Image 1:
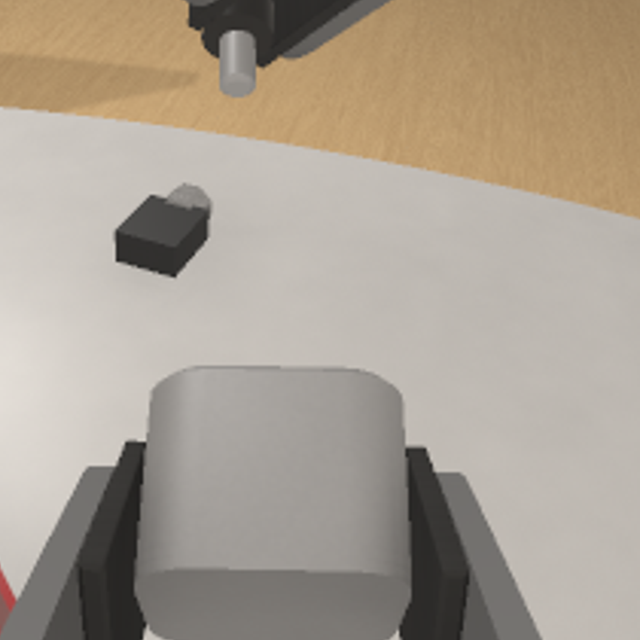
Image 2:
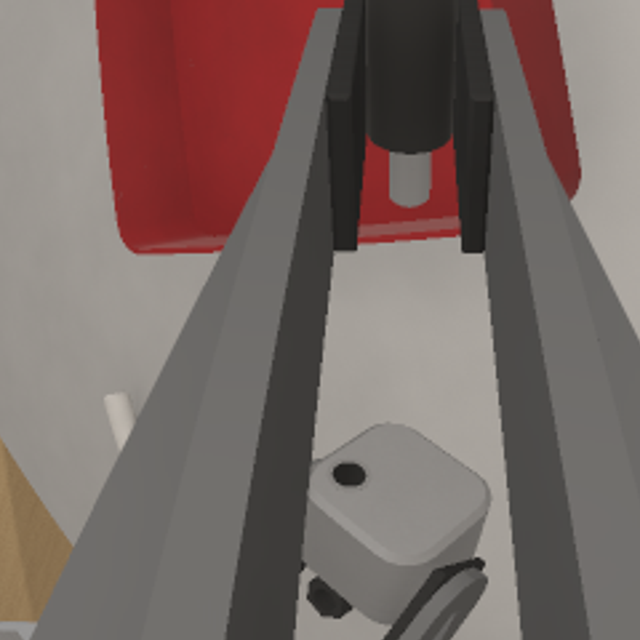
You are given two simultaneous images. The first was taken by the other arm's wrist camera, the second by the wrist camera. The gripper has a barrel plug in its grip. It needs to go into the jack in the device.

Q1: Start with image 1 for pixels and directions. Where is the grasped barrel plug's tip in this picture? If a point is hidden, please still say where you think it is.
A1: [237, 89]
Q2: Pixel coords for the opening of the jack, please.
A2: [209, 399]
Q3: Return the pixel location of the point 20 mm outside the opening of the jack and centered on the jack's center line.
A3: [218, 260]
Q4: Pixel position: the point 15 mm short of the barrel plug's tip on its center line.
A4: [237, 21]
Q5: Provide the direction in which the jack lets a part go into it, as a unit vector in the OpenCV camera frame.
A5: [-0.02, 0.90, -0.44]
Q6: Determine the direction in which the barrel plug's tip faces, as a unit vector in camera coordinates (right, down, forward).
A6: [0.02, 0.95, -0.31]
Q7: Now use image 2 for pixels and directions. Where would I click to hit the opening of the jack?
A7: [349, 474]
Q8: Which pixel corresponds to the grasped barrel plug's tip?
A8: [409, 198]
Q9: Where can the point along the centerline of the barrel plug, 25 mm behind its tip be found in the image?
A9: [410, 32]
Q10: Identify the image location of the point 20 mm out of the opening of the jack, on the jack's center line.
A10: [359, 398]
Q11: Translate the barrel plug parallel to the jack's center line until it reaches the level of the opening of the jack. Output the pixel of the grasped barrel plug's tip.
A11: [369, 465]
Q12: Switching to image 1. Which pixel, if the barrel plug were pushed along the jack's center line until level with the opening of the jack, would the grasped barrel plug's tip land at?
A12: [217, 418]
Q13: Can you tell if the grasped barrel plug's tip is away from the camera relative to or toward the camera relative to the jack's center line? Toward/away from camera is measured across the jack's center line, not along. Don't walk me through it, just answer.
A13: Away
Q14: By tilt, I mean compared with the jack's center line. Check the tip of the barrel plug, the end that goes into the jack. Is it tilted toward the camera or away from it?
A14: Away from it
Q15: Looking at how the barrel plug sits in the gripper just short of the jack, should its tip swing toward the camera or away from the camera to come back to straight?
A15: Its tip should swing 7° toward the camera.
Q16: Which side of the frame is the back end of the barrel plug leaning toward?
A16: Left
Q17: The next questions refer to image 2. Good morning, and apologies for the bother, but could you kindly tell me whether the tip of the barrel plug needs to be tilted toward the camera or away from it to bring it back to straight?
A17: Toward
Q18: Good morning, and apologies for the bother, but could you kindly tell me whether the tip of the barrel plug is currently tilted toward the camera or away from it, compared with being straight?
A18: Away
